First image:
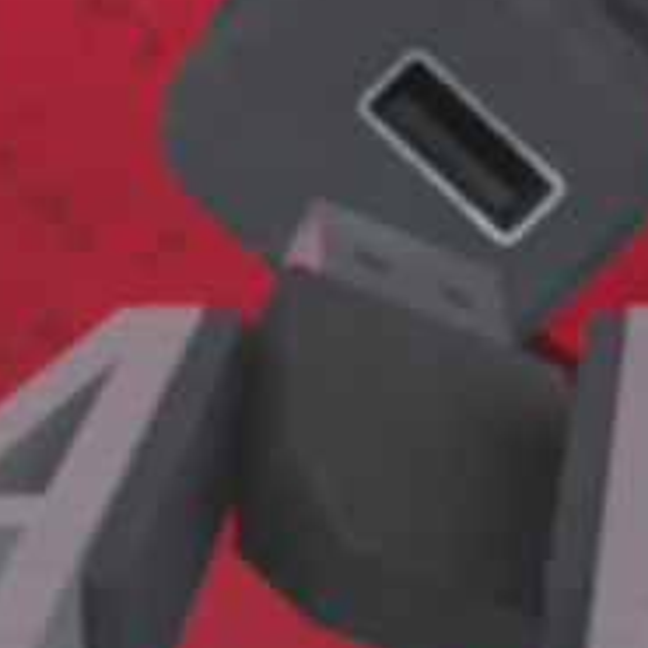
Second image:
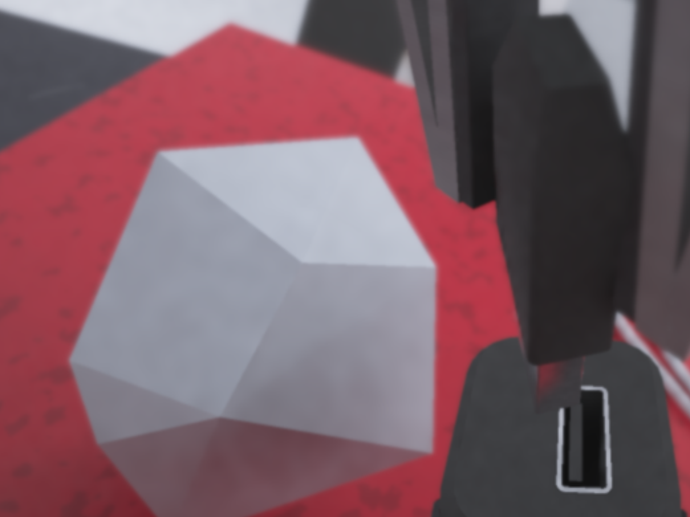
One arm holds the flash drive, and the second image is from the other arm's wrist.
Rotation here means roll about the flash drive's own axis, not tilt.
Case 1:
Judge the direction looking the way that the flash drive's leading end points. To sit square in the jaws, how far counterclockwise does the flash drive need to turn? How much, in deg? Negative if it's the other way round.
+29
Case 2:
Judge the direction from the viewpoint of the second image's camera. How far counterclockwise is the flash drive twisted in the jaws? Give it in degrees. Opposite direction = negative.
-29
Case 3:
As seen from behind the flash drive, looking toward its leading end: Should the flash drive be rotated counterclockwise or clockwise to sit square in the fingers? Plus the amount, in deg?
Counterclockwise, 29 deg
